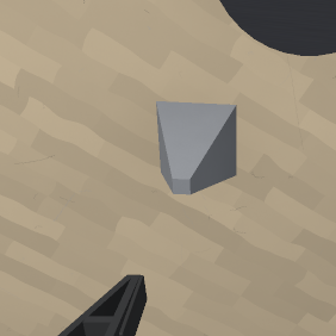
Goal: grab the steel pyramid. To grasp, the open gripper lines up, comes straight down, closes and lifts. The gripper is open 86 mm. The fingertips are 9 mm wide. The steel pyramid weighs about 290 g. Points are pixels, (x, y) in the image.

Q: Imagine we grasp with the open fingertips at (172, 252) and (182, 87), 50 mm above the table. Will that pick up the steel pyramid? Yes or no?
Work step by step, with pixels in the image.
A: Way in: clear.
The fingers overlap it by 3 mm from their tips.
Width at the pads: 10 mm
Once gripped, the pads press on it about 20° from head-on.
Weight: about 290 g
Center of mass: (193, 152), 2 mm horizontally from the middle of where it's gripped
The pads can hold that.
Answer: Yes
